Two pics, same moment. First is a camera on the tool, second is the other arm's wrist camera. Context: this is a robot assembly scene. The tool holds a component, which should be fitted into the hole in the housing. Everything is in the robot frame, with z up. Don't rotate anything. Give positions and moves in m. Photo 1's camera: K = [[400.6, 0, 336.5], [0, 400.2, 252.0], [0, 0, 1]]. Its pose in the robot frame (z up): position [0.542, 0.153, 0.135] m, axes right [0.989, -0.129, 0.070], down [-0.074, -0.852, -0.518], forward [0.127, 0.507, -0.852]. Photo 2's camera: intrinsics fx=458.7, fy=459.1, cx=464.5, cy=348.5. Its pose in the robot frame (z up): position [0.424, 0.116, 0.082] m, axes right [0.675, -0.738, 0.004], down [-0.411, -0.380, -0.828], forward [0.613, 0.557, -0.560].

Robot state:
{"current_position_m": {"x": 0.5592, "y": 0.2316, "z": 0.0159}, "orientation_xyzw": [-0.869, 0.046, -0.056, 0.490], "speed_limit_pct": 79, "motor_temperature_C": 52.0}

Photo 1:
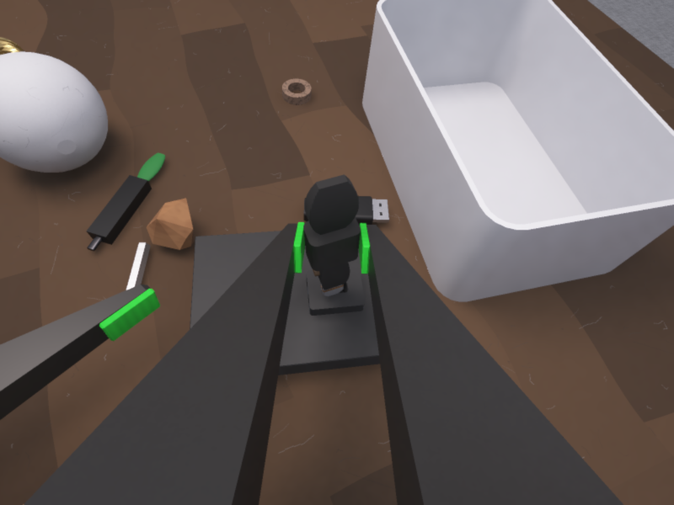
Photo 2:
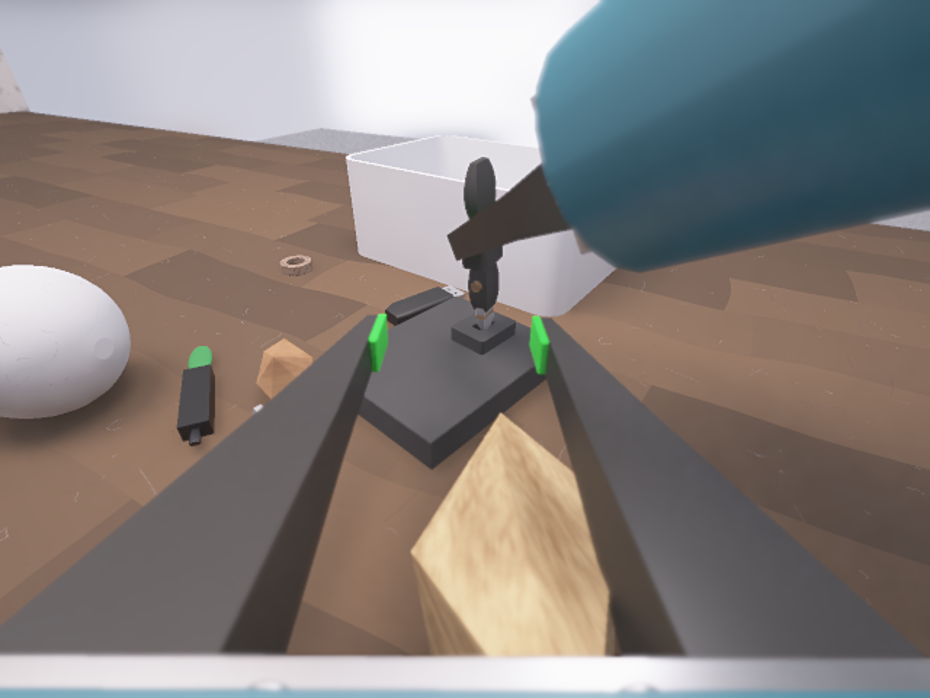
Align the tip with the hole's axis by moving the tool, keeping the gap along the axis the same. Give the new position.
{"x": 0.5611, "y": 0.2342, "z": 0.0159}
